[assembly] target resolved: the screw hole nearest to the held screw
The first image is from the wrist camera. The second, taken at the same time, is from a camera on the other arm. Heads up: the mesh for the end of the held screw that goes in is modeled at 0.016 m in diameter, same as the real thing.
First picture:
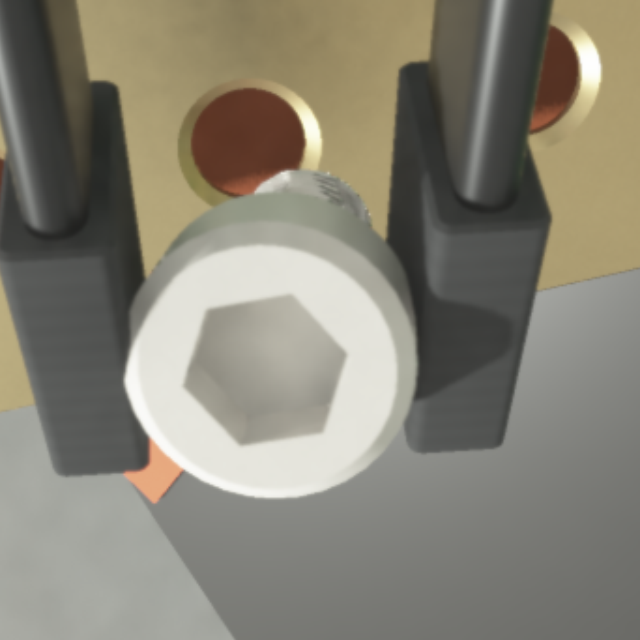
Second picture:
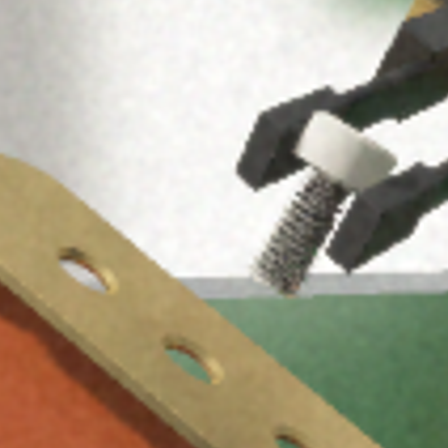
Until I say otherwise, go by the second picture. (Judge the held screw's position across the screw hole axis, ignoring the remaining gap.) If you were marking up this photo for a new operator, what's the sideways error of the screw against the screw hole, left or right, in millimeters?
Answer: Right, 5 mm
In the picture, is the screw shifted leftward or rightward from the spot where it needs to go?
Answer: It's shifted rightward.
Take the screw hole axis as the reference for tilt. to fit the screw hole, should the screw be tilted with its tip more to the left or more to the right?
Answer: left
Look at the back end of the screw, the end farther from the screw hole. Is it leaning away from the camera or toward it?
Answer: Away
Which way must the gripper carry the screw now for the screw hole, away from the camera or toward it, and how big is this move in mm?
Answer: Away from the camera, 2 mm.
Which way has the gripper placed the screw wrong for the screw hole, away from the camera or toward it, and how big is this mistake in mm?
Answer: Toward the camera, 2 mm.
